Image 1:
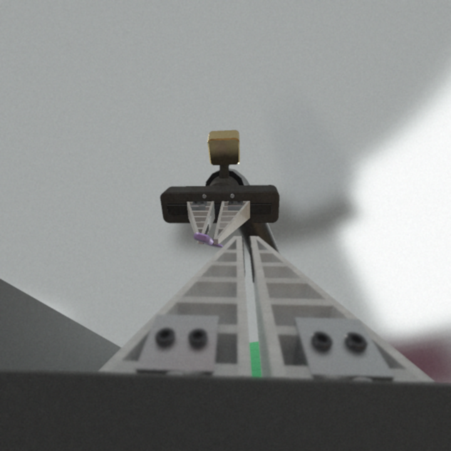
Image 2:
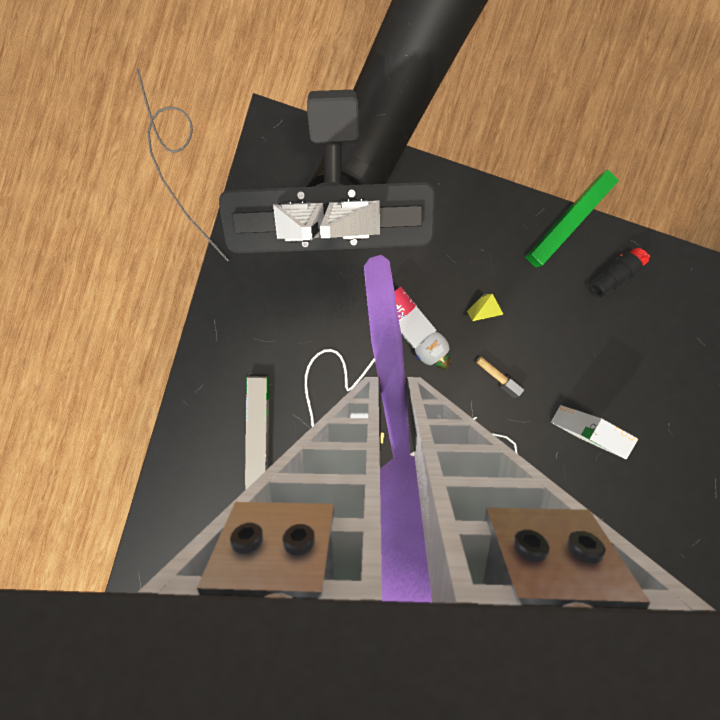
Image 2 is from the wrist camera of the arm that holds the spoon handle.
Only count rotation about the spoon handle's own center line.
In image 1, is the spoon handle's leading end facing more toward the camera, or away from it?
Toward
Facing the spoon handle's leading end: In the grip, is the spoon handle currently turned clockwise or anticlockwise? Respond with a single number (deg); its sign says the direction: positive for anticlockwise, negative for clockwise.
-16
